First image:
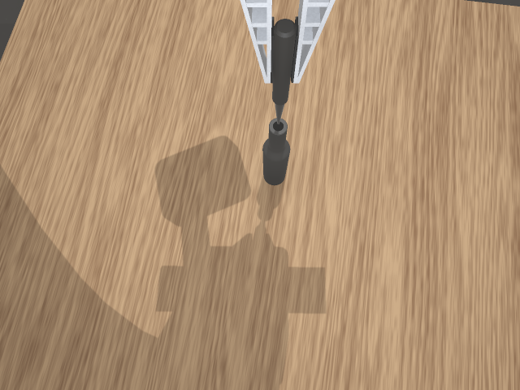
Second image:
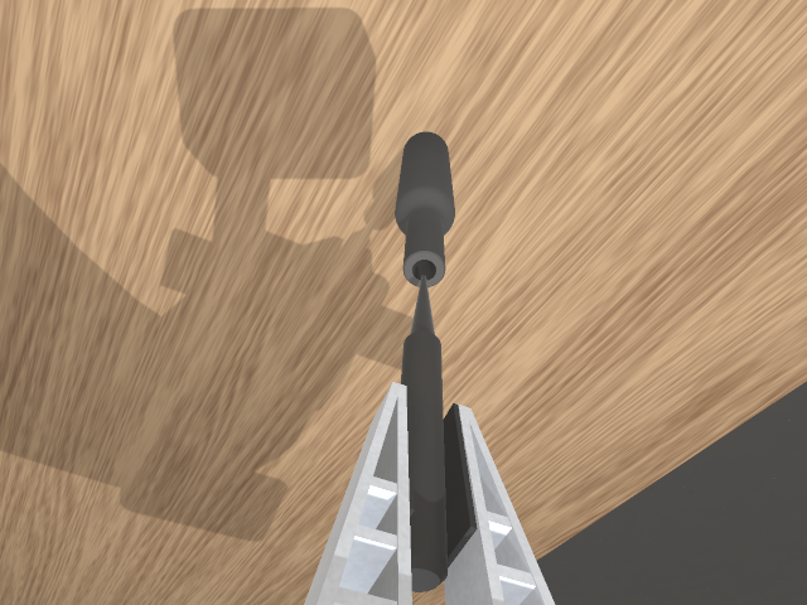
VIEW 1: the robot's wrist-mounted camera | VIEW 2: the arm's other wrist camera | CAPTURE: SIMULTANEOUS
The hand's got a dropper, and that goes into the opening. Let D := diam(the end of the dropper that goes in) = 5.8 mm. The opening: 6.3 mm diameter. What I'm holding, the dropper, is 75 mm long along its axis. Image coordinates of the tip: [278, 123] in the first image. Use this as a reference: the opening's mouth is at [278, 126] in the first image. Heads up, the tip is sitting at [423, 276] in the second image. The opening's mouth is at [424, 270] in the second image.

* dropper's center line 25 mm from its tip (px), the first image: [279, 100]
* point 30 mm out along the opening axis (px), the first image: [280, 99]
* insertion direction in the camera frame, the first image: [0.02, 0.23, 0.97]
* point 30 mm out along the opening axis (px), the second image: [423, 343]
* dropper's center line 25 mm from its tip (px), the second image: [422, 338]
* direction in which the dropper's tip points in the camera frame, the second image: [0.05, -0.56, 0.83]
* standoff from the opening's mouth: 3.4 mm
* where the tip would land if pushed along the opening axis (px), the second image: [423, 270]
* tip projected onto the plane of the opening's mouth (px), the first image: [278, 126]
